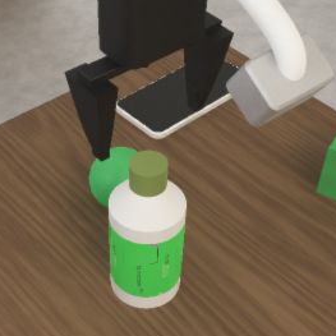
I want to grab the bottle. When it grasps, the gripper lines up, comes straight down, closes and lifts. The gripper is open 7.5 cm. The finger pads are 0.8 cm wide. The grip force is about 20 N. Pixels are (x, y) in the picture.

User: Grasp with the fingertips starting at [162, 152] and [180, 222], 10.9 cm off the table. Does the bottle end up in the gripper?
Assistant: No
